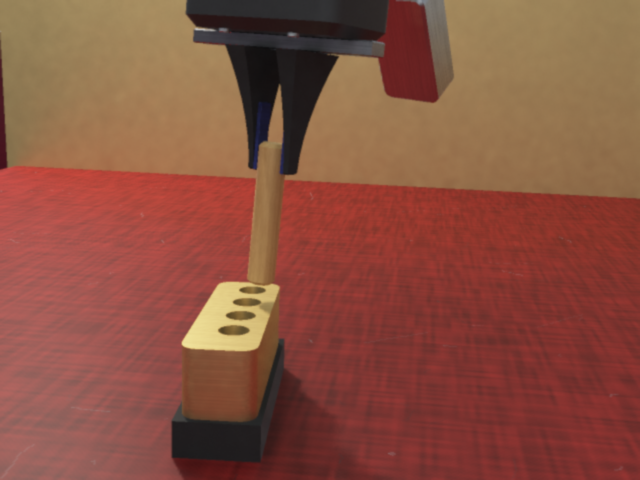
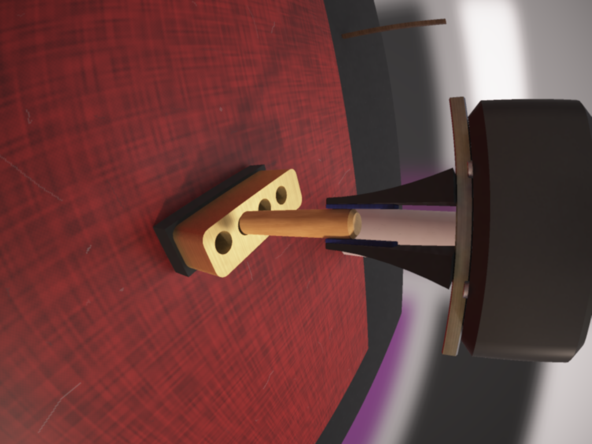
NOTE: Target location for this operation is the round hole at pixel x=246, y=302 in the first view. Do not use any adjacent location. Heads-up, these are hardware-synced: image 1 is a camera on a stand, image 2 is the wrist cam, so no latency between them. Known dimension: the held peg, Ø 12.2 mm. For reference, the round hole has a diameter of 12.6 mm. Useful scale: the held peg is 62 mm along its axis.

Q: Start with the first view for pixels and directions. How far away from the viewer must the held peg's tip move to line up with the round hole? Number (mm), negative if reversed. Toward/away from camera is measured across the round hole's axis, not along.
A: -5.2

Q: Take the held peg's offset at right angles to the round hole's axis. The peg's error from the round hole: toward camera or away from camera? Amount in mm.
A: Away from camera, 5.2 mm.

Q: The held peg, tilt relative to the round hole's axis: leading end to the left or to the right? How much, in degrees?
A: Left, 4°

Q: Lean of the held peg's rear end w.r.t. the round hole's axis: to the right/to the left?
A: Right

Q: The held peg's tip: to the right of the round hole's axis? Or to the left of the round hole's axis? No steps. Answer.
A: Right

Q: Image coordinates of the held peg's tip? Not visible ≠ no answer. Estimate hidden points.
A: (260,282)

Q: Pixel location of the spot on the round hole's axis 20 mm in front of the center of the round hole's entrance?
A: (247,257)

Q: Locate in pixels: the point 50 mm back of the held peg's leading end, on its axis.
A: (271,171)

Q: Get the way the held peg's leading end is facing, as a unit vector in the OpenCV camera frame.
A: [-0.10, 0.97, 0.22]

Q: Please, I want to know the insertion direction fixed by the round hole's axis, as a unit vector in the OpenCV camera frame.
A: [-0.03, 0.97, 0.22]

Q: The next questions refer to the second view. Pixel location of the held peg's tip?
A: (245,222)

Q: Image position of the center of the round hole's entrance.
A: (245,224)

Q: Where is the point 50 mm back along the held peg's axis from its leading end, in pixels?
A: (330,223)

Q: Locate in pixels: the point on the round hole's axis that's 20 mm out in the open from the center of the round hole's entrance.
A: (273,227)

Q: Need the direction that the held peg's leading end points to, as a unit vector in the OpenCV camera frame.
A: [-0.81, -0.01, 0.58]

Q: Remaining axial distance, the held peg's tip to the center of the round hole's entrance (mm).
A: 7.4 mm

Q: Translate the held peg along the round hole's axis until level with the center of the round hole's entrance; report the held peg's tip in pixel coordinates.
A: (236,221)

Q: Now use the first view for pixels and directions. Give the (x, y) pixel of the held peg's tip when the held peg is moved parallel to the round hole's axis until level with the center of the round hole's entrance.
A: (260,298)

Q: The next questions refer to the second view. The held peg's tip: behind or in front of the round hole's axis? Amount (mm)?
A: In front, 7.8 mm
